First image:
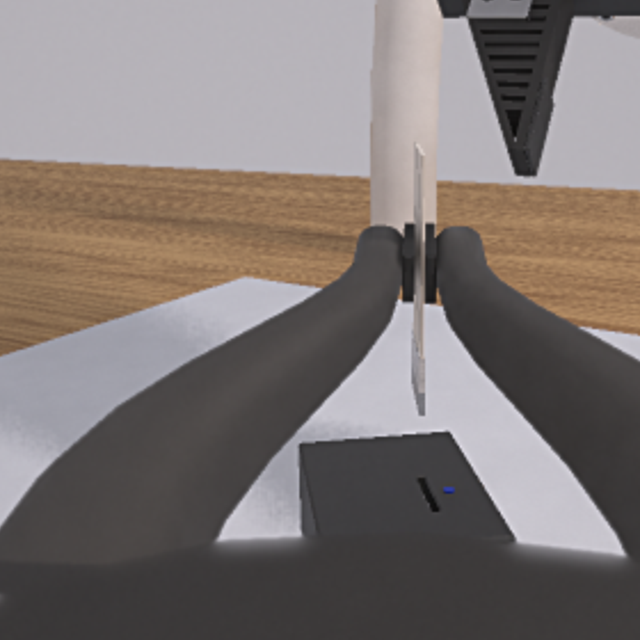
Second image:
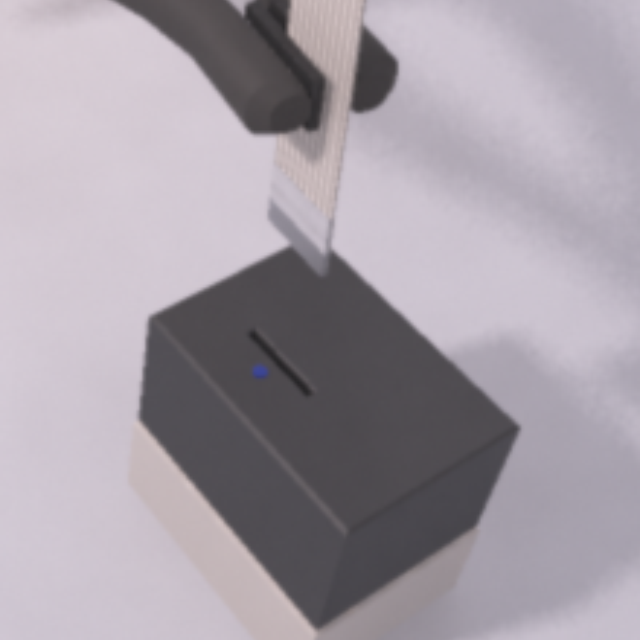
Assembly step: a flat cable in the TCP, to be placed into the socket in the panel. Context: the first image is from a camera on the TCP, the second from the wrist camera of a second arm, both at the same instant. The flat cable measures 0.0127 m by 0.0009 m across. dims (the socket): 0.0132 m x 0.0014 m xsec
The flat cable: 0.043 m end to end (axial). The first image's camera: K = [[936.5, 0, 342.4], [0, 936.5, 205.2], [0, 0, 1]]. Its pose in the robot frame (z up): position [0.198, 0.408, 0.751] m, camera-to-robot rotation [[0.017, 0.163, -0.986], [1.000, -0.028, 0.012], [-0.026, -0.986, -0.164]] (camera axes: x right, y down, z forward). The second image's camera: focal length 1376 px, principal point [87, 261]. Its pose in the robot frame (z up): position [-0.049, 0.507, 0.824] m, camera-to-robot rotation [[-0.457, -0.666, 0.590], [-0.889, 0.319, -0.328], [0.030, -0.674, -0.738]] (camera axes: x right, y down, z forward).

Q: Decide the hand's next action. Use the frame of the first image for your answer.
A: Swing the flat cable's upper end 4° farther from the camera, pivoting on its leading end. Roll it 6° counterclockwise, as seen from its upper end. Move the flat cable 1.5 mm right and 4.1 mm farther from the camera. Then guide it straight in.
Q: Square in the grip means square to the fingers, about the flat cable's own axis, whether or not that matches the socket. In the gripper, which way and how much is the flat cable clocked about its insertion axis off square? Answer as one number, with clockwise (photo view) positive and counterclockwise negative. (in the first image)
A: -6°
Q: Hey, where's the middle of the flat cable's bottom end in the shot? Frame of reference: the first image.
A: [418, 399]
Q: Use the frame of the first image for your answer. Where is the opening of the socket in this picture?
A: [427, 492]
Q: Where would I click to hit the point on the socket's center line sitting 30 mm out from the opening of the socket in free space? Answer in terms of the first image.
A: [426, 329]
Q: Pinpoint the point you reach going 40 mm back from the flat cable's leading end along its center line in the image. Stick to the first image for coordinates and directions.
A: [419, 167]
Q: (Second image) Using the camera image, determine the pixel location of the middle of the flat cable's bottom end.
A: [296, 246]
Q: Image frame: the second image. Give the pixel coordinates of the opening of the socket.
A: [281, 361]
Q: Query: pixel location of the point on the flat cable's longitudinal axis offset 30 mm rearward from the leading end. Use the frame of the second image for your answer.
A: [319, 59]
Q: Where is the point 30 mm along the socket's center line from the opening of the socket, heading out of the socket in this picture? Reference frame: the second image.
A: [313, 211]
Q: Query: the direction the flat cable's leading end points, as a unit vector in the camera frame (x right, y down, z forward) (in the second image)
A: [0.01, 0.72, 0.69]
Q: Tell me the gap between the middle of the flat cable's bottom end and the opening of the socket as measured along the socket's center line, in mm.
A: 19.0 mm
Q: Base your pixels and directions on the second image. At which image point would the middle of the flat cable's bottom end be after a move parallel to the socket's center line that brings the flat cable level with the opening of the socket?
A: [277, 337]
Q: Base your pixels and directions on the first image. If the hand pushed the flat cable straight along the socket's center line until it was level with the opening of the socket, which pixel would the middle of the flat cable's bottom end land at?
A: [419, 503]
